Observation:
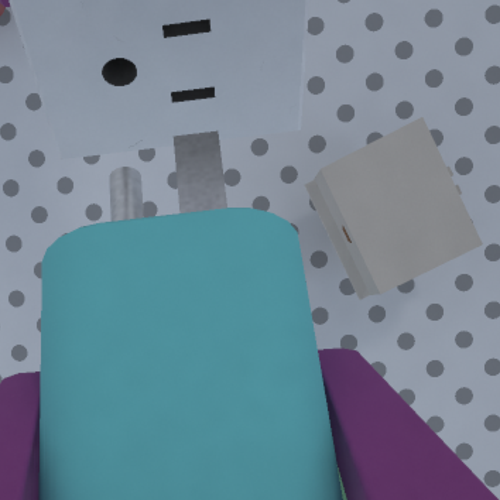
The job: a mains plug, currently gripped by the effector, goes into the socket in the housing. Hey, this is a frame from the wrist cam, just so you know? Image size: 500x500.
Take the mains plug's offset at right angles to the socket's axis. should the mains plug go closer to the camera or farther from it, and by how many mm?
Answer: closer to the camera, 3.1 mm
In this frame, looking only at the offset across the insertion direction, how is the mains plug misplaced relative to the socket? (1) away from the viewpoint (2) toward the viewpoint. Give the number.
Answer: 1
